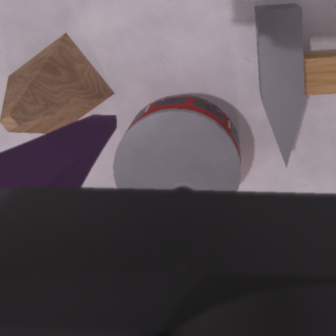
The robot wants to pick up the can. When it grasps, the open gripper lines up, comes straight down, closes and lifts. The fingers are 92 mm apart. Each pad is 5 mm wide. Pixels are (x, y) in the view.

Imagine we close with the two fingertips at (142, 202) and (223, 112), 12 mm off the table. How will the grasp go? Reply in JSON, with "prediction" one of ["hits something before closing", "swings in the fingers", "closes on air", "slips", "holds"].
{"prediction": "holds"}
